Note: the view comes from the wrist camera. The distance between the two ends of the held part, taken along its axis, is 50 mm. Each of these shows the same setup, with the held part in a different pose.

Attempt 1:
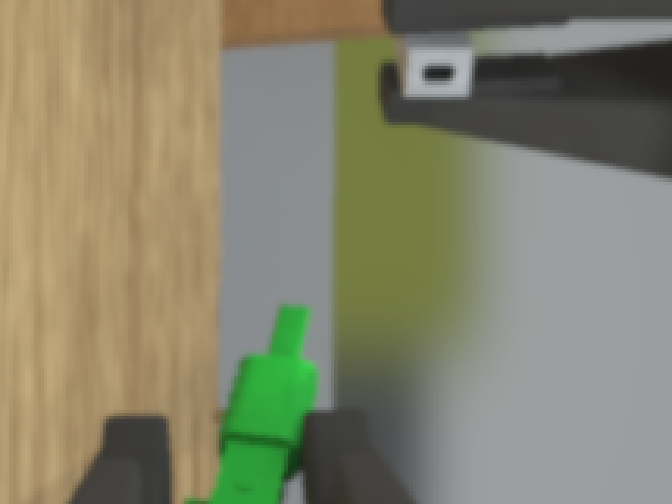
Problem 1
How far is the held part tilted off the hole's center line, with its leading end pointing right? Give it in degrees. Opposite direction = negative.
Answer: 7

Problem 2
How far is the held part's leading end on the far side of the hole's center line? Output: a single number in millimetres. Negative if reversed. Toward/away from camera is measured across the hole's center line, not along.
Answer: 13.8

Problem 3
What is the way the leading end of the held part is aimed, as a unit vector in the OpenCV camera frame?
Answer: [0.22, -0.57, 0.79]

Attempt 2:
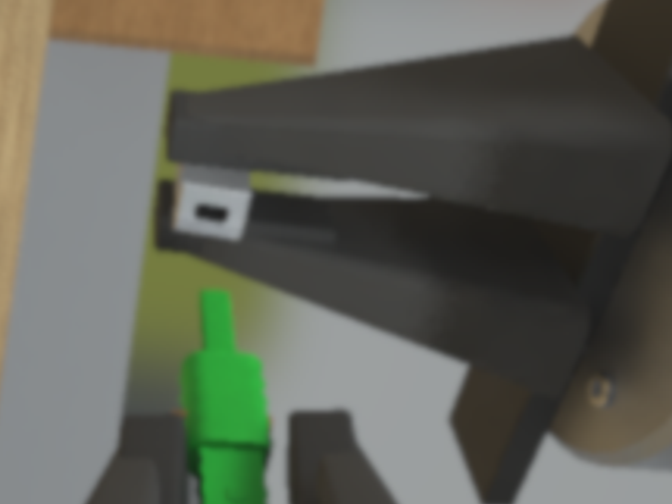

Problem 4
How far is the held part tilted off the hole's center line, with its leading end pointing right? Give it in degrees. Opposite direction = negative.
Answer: -3

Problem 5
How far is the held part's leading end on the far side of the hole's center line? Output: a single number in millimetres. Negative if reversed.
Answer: 3.9

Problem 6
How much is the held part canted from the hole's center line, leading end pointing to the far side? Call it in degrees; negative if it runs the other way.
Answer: -7

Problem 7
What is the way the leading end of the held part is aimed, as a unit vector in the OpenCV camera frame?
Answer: [-0.05, -0.66, 0.75]
